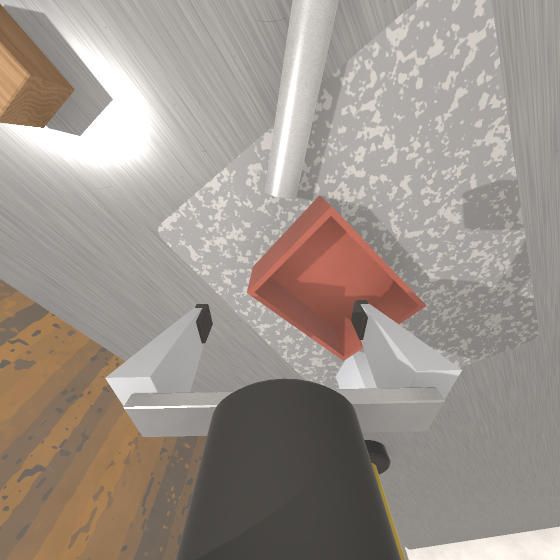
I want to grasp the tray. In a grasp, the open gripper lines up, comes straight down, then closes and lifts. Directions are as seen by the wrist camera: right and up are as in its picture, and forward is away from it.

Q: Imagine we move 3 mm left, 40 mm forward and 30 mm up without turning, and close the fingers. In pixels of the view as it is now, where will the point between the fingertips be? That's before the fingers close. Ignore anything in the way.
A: [277, 270]

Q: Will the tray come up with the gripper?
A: Yes.

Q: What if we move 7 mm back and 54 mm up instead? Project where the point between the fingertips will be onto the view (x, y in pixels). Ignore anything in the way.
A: [281, 229]

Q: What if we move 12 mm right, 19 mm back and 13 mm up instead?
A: [301, 294]

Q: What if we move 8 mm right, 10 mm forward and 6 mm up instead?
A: [292, 302]

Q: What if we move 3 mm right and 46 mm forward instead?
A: [284, 304]

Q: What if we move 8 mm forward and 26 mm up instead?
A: [281, 274]

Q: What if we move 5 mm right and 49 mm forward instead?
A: [287, 304]

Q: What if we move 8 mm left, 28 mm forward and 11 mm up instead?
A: [271, 293]
